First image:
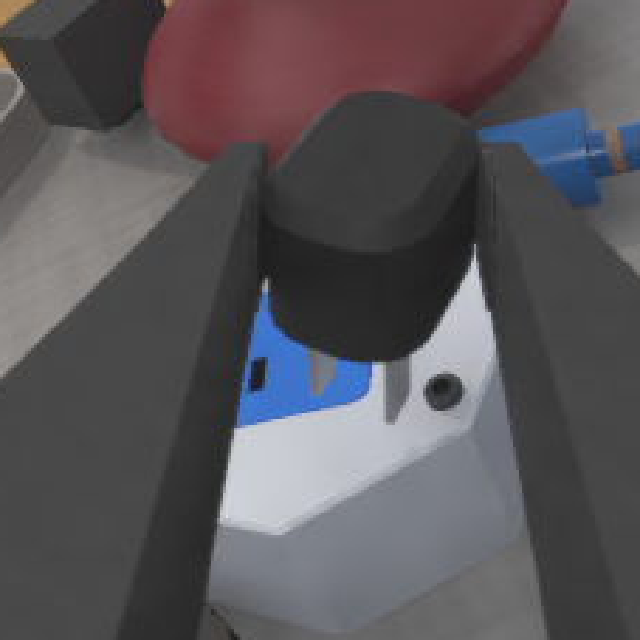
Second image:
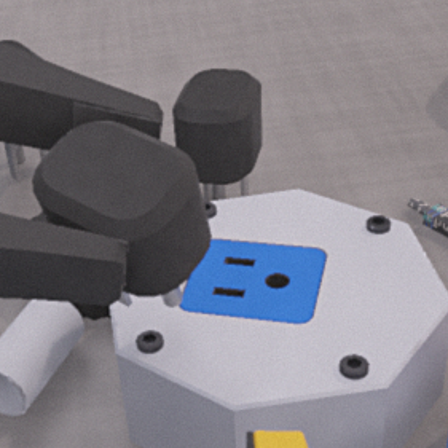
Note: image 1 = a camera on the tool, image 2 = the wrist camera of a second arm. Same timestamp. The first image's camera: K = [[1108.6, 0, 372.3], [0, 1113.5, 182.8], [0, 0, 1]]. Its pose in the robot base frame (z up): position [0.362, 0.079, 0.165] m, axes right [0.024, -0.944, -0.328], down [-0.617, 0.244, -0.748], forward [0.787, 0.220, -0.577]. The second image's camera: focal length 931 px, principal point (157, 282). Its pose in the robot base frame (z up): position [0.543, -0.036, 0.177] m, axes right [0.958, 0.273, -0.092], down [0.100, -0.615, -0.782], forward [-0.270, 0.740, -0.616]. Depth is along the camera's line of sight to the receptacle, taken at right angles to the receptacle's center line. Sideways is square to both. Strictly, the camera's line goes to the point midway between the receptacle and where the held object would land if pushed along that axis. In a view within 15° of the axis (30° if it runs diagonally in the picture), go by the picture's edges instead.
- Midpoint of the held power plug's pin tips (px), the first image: (373, 374)
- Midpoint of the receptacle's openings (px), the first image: (292, 345)
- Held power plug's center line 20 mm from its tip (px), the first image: (373, 283)
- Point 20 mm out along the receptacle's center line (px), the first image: (249, 268)
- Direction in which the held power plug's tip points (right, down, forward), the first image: [0.00, 0.78, 0.63]
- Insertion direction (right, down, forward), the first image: [0.33, 0.75, 0.58]
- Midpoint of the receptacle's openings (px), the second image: (254, 278)
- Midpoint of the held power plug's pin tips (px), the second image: (153, 289)
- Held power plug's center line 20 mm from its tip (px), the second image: (135, 240)
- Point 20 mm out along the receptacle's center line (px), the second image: (251, 212)
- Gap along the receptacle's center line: 9.2 mm
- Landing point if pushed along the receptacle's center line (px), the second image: (156, 318)
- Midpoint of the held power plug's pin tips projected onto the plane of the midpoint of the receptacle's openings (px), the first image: (391, 410)
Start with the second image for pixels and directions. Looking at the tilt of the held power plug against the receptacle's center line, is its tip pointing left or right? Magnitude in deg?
6° right
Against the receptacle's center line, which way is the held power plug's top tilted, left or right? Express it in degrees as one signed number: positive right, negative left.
-6
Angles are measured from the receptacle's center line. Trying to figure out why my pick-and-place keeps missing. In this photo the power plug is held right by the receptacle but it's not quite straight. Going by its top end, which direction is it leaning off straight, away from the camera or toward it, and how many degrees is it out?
Toward the camera, 18°
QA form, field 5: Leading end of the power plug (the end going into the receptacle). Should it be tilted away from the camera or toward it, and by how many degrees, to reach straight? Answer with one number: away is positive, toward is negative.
-18°
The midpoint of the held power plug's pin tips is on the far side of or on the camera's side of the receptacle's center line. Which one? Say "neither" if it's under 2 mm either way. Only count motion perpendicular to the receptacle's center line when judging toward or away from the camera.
Camera's side
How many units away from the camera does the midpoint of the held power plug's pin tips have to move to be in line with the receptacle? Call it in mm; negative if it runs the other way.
12.8
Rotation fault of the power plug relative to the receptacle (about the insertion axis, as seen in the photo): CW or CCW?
CW
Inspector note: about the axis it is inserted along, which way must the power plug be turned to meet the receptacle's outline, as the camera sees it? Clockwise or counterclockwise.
counterclockwise
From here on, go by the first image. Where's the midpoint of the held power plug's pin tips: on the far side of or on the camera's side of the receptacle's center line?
Camera's side
